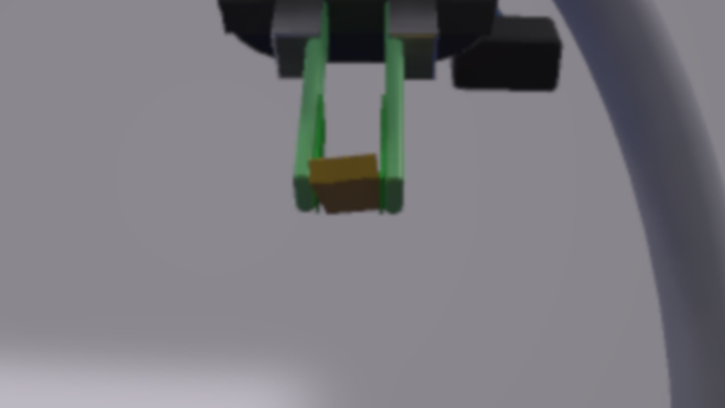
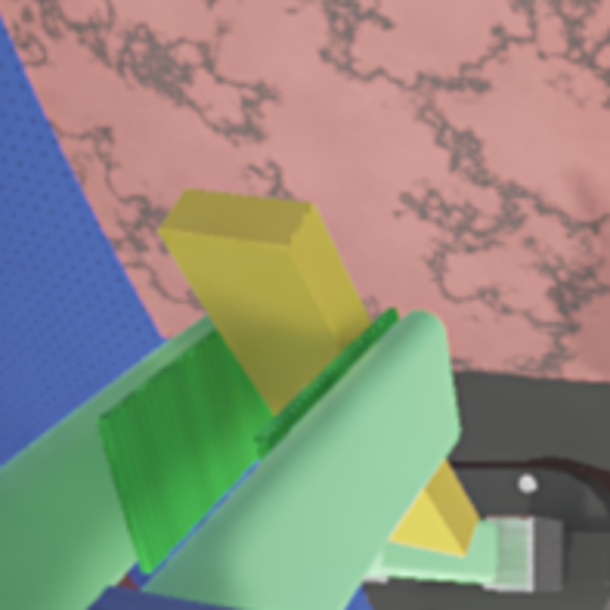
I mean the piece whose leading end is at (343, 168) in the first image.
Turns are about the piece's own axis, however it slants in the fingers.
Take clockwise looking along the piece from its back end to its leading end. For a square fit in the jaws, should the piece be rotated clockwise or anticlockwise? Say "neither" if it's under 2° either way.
Anticlockwise
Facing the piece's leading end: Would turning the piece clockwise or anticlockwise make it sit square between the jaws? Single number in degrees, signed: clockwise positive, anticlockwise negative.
7
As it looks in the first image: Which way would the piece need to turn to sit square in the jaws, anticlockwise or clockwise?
Clockwise
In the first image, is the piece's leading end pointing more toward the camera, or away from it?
Toward
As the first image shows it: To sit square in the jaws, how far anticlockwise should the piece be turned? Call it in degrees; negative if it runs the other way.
-7
